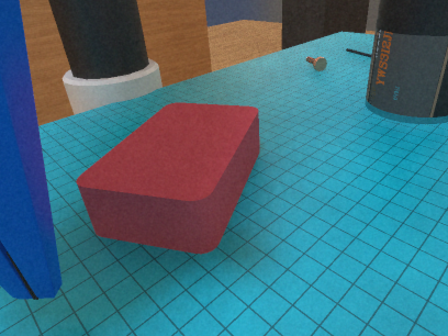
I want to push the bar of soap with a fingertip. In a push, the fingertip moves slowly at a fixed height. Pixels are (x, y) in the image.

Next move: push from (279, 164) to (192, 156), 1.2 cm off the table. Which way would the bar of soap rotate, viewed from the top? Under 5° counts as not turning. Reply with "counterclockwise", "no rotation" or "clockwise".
counterclockwise
